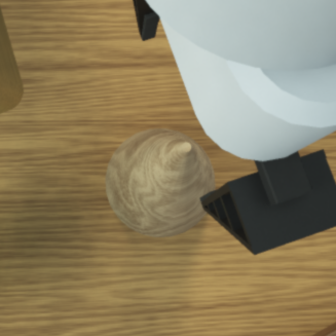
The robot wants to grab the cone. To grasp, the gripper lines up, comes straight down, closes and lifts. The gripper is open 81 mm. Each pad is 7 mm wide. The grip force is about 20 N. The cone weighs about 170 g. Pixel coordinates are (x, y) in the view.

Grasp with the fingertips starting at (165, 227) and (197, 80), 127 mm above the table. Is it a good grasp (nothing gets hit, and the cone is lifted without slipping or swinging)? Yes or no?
Yes
